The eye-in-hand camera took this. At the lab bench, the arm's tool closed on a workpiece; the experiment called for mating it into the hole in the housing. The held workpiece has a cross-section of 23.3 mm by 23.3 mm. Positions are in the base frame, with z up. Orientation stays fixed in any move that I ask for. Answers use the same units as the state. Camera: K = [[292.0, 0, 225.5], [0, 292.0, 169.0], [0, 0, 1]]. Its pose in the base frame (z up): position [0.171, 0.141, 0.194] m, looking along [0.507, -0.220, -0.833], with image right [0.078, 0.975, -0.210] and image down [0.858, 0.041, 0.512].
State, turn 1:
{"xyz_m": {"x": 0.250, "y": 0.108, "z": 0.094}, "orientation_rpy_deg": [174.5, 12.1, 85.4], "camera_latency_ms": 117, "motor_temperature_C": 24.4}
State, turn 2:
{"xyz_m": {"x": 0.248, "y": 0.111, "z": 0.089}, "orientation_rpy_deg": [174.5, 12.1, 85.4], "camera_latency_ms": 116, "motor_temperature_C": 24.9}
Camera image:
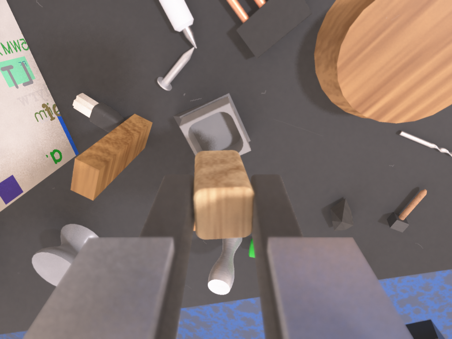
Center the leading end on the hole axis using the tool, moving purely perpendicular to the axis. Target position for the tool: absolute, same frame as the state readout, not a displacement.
{"x": 0.244, "y": 0.111, "z": 0.089}
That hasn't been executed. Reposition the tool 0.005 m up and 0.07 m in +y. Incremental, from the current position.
{"x": 0.000, "y": 0.070, "z": 0.005}
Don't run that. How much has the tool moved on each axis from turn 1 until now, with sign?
{"x": -0.002, "y": 0.003, "z": -0.005}
